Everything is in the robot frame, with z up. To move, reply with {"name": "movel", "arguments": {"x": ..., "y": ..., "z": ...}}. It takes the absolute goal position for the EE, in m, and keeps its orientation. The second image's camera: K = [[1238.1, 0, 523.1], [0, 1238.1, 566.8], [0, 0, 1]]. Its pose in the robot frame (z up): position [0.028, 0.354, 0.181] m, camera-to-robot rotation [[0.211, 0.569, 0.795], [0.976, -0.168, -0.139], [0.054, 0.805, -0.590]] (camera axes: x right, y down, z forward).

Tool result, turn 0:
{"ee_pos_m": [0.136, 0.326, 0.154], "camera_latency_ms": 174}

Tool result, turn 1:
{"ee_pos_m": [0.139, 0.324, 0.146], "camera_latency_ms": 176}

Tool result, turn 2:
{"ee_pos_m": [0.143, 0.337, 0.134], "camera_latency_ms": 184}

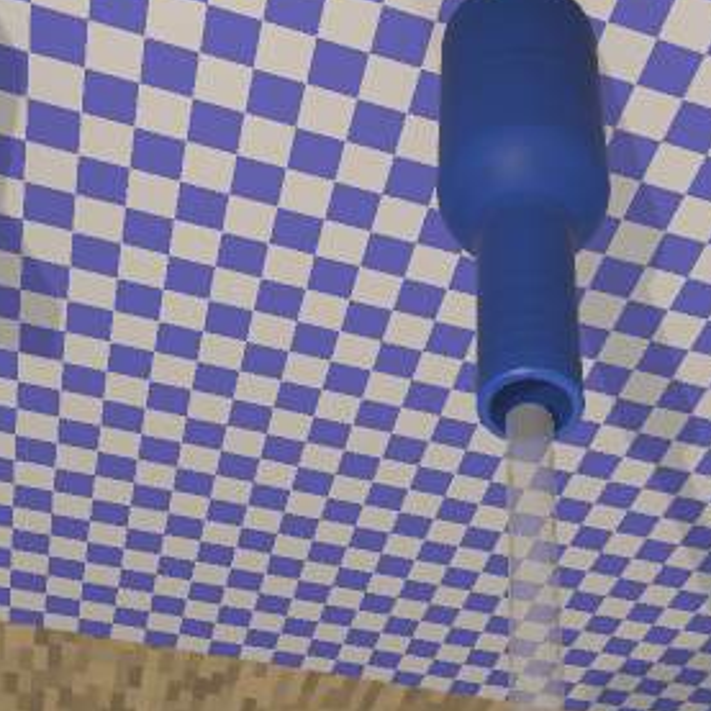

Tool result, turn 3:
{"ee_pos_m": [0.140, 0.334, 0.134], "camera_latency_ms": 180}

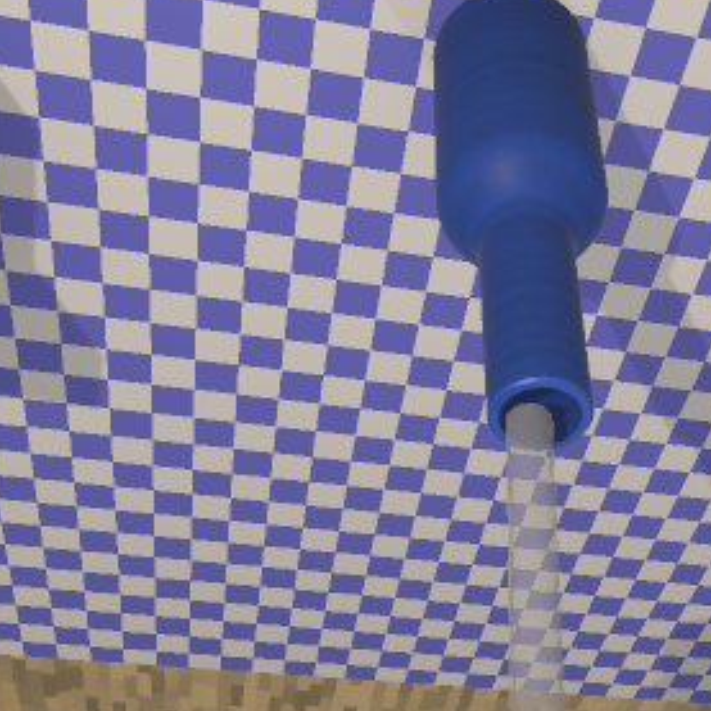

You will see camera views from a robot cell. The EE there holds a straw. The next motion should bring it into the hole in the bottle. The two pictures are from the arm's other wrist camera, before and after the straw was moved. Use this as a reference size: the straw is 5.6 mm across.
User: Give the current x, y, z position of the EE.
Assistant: [0.140, 0.334, 0.134]
